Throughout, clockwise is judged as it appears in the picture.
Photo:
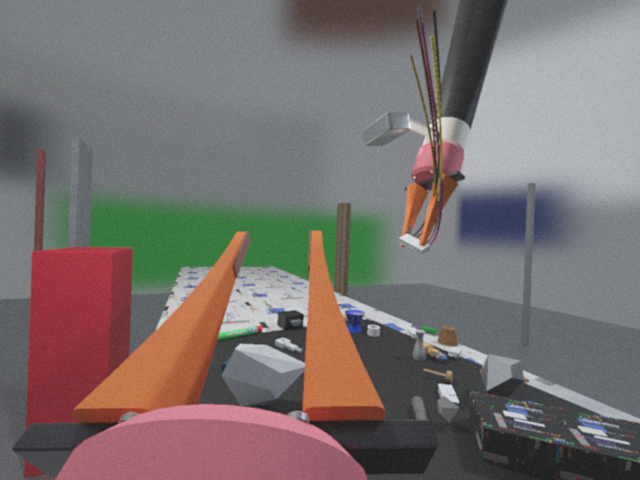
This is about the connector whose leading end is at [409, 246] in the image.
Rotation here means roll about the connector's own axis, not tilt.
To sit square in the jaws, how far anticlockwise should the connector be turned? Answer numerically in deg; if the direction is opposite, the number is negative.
29
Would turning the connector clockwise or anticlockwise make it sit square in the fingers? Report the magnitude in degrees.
anticlockwise, 29°
